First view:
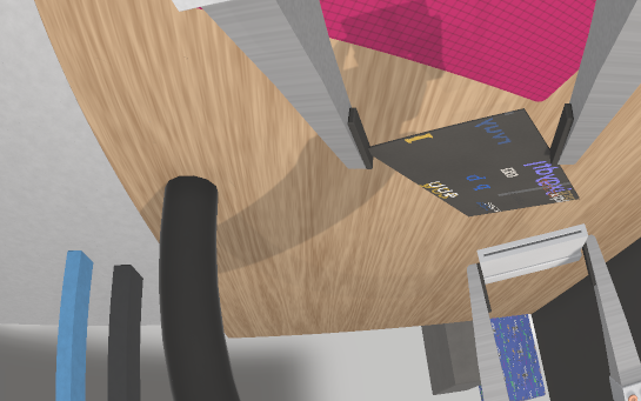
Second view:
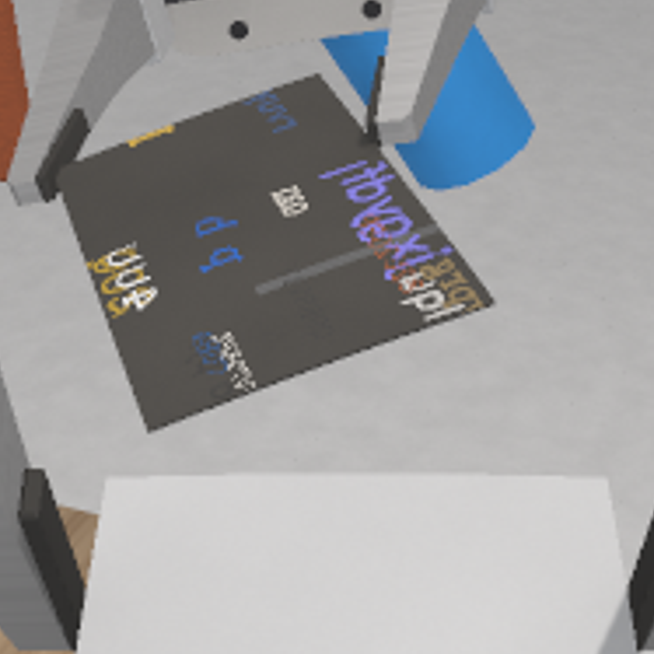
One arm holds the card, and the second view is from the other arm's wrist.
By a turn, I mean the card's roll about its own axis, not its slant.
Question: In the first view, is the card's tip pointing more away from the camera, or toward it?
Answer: away
